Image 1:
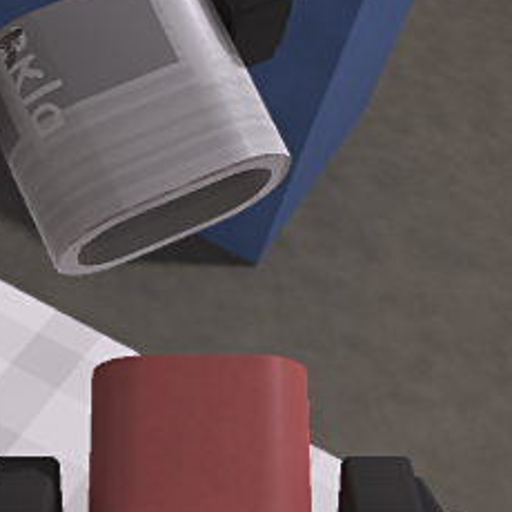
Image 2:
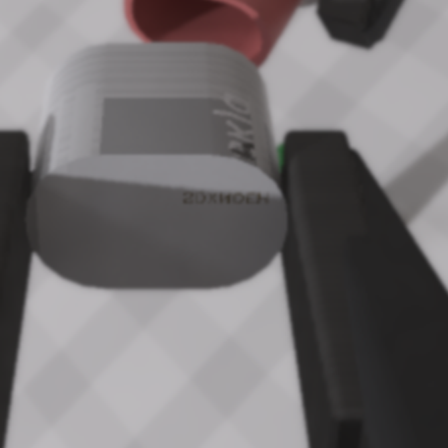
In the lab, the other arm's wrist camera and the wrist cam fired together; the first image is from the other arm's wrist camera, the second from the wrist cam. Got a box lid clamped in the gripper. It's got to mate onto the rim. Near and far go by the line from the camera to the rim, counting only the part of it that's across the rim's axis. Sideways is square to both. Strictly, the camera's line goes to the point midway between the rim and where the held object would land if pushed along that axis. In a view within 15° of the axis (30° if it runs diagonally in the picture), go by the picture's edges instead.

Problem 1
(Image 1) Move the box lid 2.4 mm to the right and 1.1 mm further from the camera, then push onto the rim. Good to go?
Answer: No. Swing the box lid's tail end 25° to the right and 10° further from the camera, pivoting on its leading end. Then make that move, and slide it straight on.

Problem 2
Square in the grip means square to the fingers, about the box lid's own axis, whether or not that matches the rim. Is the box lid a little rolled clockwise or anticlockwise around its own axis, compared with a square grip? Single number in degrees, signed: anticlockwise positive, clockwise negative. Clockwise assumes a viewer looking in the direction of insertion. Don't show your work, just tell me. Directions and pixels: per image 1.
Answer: 0
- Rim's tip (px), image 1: (199, 376)
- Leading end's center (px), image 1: (175, 217)
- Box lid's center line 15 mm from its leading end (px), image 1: (116, 94)
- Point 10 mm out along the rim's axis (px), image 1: (198, 285)
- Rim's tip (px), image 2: (194, 25)
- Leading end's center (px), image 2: (156, 104)
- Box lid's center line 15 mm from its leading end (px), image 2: (156, 179)
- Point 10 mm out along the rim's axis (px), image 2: (163, 70)
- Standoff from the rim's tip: 17.2 mm
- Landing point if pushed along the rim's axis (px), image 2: (211, 24)
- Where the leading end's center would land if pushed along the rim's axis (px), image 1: (174, 372)

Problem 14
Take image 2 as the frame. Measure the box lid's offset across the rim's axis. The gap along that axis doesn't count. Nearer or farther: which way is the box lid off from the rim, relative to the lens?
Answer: Nearer

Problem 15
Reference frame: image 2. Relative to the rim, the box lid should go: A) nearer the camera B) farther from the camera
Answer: B
